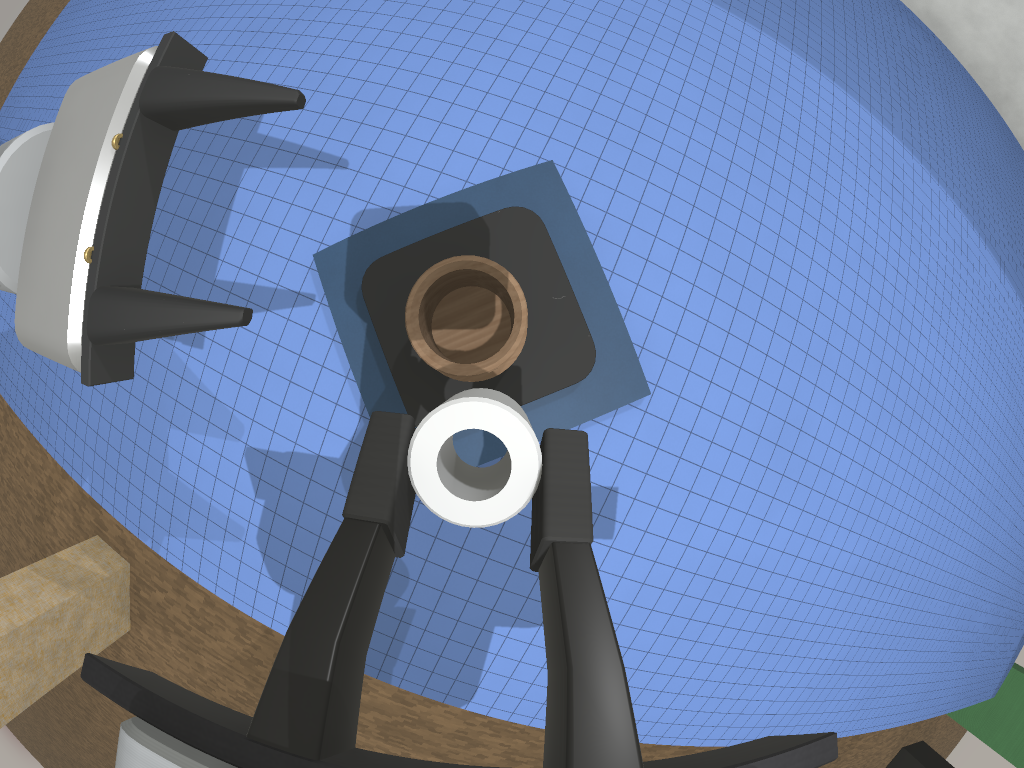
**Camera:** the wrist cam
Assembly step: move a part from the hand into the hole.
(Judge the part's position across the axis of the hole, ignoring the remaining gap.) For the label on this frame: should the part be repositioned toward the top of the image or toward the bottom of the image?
Top
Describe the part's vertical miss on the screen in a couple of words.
Too far down
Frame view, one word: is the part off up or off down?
down
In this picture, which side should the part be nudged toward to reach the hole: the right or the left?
It should be nudged toward the left.
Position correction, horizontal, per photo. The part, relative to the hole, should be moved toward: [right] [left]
Left
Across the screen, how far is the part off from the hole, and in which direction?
4.5 mm to the right
